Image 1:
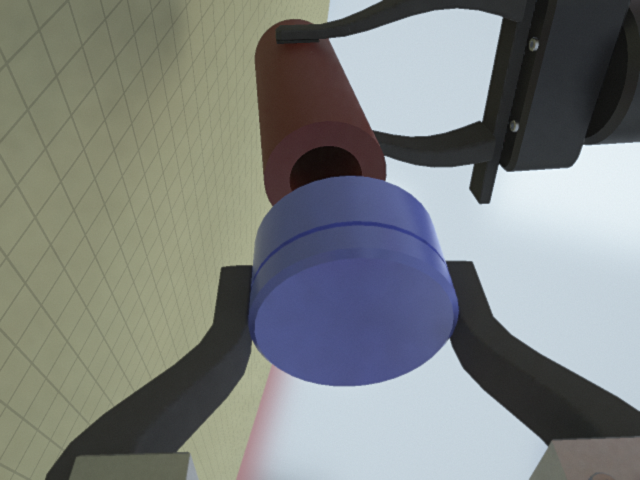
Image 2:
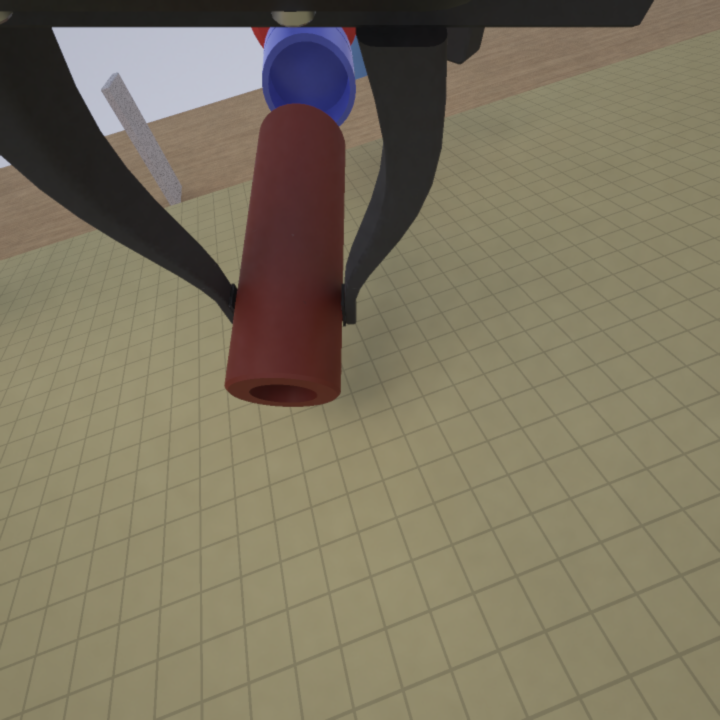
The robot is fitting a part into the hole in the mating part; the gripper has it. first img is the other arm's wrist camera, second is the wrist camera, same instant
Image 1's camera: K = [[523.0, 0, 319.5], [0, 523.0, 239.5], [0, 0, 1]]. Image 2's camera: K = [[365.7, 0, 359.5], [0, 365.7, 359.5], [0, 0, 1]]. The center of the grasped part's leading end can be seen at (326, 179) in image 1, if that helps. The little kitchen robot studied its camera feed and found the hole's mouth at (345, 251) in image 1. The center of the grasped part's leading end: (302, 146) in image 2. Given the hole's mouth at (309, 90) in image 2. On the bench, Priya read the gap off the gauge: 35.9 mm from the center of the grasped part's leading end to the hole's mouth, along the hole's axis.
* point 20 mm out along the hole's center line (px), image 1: (339, 200)
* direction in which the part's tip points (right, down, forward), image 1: [0.12, 0.59, -0.79]
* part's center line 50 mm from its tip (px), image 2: (295, 242)
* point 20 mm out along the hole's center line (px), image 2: (310, 116)
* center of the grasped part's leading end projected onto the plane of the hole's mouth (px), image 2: (302, 97)
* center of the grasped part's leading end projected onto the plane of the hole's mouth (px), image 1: (333, 263)

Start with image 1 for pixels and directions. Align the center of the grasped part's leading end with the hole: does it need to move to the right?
yes

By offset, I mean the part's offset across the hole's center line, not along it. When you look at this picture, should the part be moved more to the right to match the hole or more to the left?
right

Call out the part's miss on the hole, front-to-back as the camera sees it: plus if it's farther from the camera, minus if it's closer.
+3.5 mm

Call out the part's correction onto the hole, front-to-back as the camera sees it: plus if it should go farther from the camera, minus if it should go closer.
-3.5 mm

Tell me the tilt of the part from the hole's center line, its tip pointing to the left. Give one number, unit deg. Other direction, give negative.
-5

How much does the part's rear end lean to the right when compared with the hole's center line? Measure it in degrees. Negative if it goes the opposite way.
-5

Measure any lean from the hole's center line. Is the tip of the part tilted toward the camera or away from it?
toward

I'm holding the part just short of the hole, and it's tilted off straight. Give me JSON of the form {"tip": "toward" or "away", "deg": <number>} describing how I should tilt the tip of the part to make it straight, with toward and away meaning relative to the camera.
{"tip": "away", "deg": 4}

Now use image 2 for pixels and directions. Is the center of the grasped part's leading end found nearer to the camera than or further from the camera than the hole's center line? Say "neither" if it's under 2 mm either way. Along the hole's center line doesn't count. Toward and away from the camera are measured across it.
further
